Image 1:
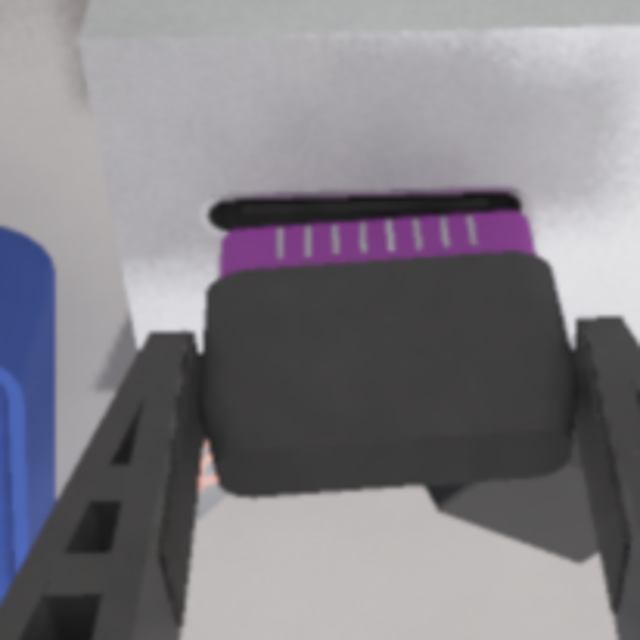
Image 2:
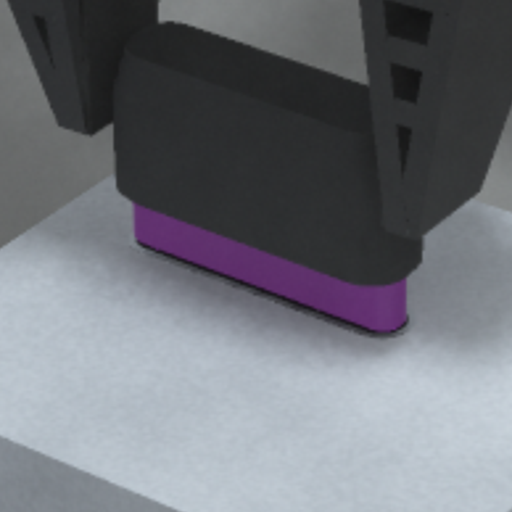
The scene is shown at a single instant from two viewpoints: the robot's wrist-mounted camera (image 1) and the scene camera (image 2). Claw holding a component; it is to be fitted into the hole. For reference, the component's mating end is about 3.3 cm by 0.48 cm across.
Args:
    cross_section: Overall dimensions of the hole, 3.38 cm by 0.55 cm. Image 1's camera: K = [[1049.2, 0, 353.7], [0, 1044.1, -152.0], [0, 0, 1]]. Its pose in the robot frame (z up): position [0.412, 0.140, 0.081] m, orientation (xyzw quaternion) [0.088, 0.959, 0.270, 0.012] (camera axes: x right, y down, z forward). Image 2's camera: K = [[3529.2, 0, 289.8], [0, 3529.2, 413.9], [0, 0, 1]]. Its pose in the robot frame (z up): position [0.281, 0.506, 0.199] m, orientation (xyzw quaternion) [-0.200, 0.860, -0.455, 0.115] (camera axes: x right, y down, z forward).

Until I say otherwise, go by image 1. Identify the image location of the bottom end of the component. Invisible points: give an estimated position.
[375, 233]
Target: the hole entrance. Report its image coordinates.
[365, 212]
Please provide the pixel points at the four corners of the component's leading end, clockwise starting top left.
[221, 229], [527, 208], [525, 236], [226, 257]
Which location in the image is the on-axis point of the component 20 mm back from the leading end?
[390, 419]
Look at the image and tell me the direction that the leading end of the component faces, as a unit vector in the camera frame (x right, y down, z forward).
[-0.05, -0.54, 0.84]
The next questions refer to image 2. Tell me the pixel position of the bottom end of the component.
[267, 276]
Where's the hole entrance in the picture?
[269, 278]
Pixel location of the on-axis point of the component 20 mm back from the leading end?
[264, 109]
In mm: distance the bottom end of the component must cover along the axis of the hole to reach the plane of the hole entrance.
1.5 mm
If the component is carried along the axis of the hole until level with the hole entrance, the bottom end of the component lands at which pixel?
[268, 288]
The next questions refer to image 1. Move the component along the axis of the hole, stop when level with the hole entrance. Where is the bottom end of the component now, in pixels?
[375, 222]
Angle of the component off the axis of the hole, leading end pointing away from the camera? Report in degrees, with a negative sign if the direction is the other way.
-2
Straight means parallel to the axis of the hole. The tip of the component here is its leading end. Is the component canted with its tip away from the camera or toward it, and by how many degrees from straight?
Tip toward the camera, 2°
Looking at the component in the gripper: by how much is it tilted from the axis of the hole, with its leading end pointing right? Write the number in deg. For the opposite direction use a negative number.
-1
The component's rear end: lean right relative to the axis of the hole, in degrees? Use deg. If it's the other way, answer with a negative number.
1
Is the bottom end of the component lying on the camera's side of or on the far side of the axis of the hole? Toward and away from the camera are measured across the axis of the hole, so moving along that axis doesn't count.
far side
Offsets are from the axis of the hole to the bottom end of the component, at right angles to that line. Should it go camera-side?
Yes.
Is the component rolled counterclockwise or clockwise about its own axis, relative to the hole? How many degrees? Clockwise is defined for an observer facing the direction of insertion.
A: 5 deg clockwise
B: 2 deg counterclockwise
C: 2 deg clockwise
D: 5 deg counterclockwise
B
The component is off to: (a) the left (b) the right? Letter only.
b
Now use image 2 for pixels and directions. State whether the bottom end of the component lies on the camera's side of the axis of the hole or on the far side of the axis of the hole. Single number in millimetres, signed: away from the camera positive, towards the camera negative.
-1.9
